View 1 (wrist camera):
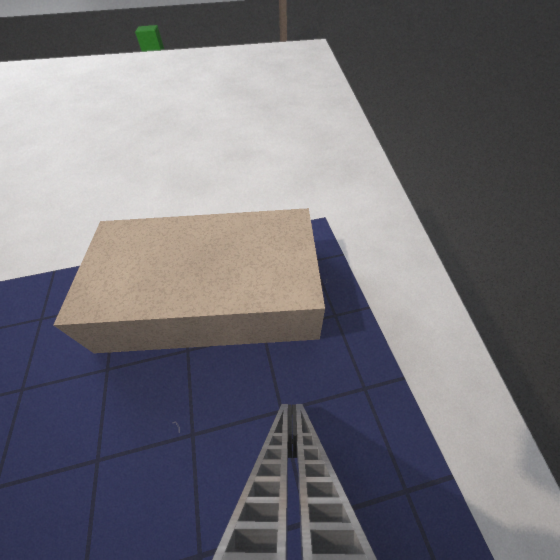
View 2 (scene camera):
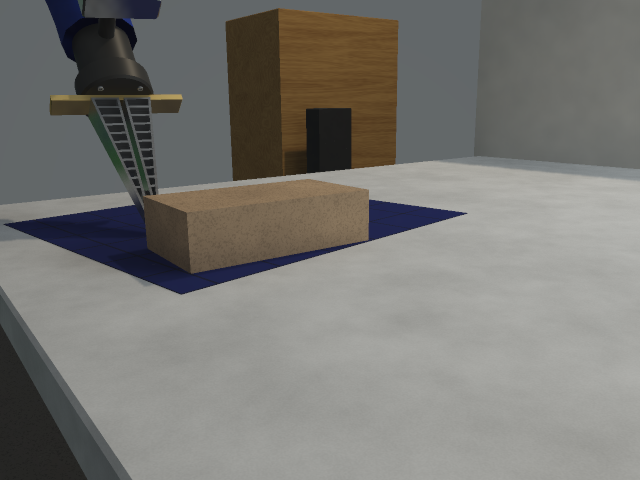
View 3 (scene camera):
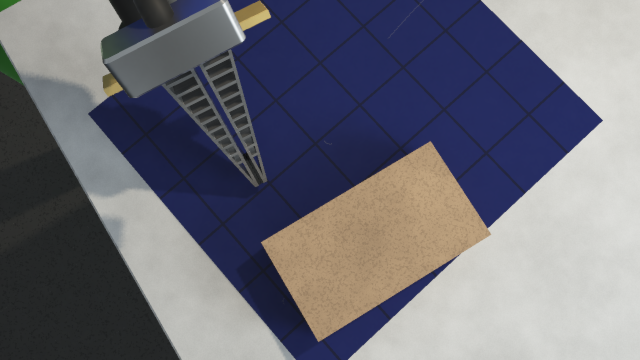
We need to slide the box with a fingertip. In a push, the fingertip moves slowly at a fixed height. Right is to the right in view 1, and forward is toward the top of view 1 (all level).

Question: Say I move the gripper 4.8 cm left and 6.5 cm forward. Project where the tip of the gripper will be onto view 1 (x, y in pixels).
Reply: [217, 307]

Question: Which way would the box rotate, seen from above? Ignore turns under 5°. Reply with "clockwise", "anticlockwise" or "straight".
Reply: straight
